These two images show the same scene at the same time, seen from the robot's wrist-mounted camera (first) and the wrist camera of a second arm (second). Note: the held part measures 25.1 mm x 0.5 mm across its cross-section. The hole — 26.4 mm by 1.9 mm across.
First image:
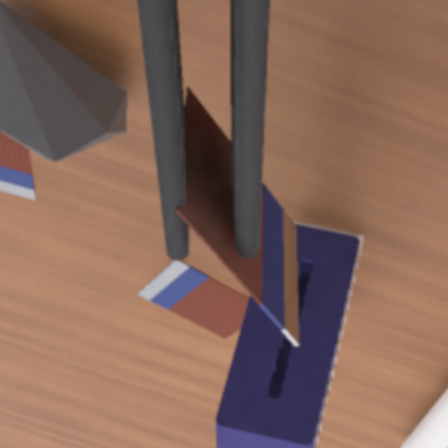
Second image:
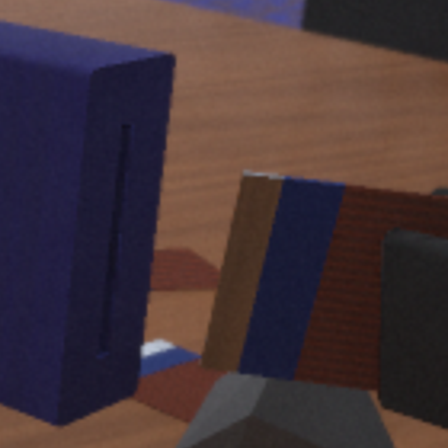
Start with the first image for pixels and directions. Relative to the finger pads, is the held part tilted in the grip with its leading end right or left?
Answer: Right
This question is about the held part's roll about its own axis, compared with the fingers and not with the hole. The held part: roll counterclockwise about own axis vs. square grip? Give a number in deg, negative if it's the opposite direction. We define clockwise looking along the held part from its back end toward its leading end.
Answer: -4
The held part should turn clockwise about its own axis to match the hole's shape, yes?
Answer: Yes
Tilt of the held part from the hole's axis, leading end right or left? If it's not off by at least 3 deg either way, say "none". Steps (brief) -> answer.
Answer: Leading end at (295, 282)
20 mm back along its center line: (223, 194)
If it were straight, that would be at (305, 199)
The difference has a component of 83.7 px left
At about 7.42 px/mm, that's 83.7 / 7.42 = 11.3 mm
Its back end leans asin(11.3 / 20) = 34° that way, so its leading end points right
So: Right
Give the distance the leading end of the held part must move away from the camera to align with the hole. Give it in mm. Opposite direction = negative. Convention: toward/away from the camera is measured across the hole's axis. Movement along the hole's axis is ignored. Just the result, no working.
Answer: -0.1
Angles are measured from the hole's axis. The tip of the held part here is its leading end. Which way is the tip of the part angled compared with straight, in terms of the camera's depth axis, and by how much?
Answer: Toward the camera, 8°
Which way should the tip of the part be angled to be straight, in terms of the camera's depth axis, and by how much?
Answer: Away from the camera, 8°
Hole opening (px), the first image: (290, 326)
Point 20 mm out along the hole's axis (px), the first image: (298, 257)
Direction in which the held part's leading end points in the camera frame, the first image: [0.53, 0.48, 0.69]
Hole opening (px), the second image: (115, 243)
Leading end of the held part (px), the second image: (220, 273)
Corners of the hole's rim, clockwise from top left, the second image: (123, 126), (133, 124), (108, 352), (99, 356)
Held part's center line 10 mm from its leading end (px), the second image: (318, 286)
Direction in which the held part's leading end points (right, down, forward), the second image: [-0.98, -0.13, 0.14]
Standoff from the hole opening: 13.2 mm
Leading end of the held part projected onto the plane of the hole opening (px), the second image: (115, 243)
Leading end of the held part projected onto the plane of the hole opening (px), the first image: (290, 326)
